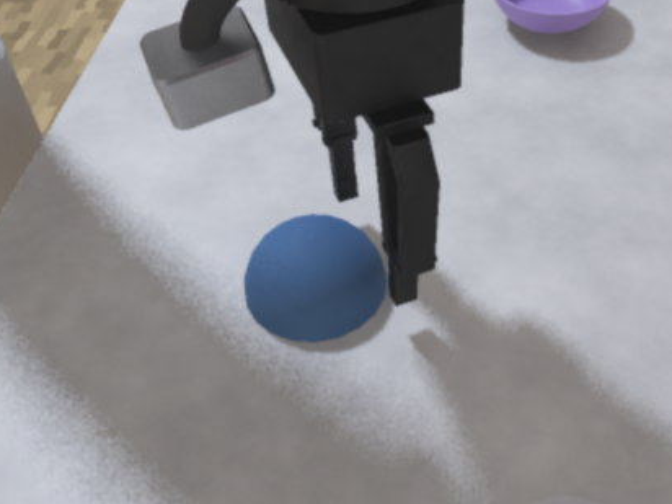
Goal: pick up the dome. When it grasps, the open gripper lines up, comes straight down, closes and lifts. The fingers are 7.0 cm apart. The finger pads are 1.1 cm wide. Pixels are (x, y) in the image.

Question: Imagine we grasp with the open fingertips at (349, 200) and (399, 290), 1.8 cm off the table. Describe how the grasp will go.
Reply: It slips out as the fingers close.
